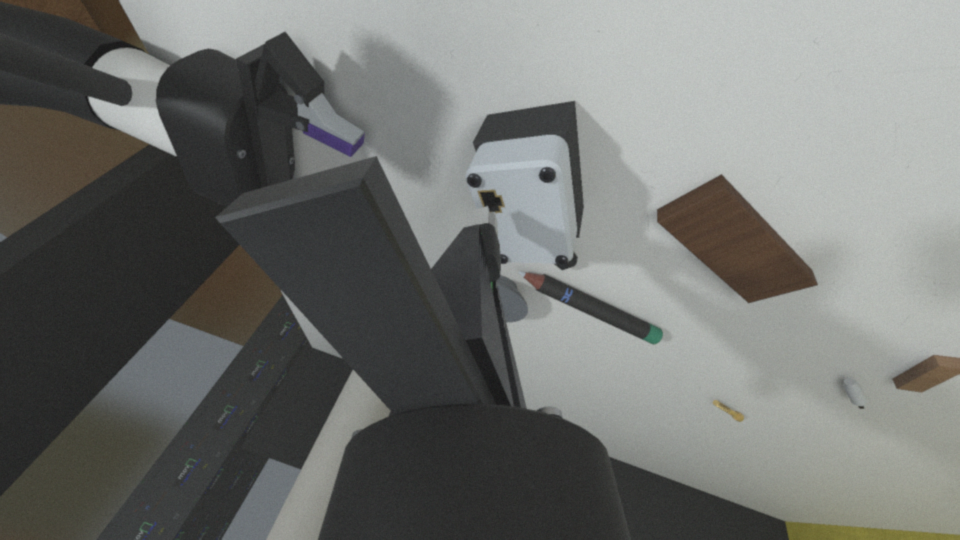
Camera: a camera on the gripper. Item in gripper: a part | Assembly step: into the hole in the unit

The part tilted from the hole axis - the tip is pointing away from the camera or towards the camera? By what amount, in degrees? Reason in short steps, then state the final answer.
Tip at (483, 218)
10 mm back along its center line: (483, 231)
If it were straight, that would be at (477, 235)
The difference has a component of 4.4 px towards the camera
At about 1.57 px/mm, that's 4.4 / 1.57 = 2.8 mm
Its tail end leans asin(2.8 / 10) = 16° that way, so its tip points away from the camera
Final answer: away, 16°
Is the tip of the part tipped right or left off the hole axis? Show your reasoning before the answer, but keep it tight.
Tip at (483, 218)
10 mm back along its center line: (483, 231)
If it were straight, that would be at (477, 235)
The difference has a component of 4.6 px right
At about 2.38 px/mm, that's 4.6 / 2.38 = 1.9 mm
Its tail end leans asin(1.9 / 10) = 11° that way, so its tip points left
Final answer: left
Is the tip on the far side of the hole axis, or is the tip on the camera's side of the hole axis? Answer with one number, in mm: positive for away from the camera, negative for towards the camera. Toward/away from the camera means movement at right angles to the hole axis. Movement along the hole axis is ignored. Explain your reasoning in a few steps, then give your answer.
Tip at (483, 218), hole at (490, 202)
Gap along the axis ≈ 13.2 mm
Pushed straight in, it lands at (491, 199)
Its miss has a component of 2.9 px towards the camera
Scale that way ≈ 1.59 px/mm
Offset = 2.9 / 1.59 = 1.8 mm
Final answer: -1.8
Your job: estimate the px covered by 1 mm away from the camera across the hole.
1.6
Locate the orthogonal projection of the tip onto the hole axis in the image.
(482, 221)
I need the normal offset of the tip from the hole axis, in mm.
1.8 mm
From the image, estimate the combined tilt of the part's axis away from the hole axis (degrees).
20°
